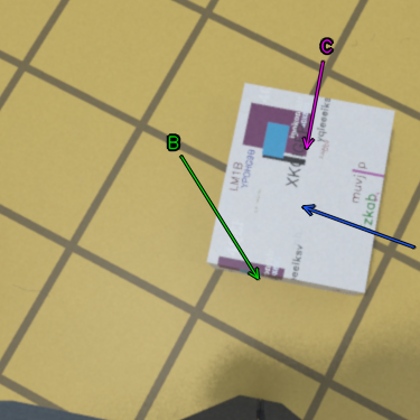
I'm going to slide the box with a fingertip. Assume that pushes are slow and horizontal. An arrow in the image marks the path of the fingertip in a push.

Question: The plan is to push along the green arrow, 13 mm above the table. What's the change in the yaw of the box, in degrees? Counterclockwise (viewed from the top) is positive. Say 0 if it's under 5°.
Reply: 29
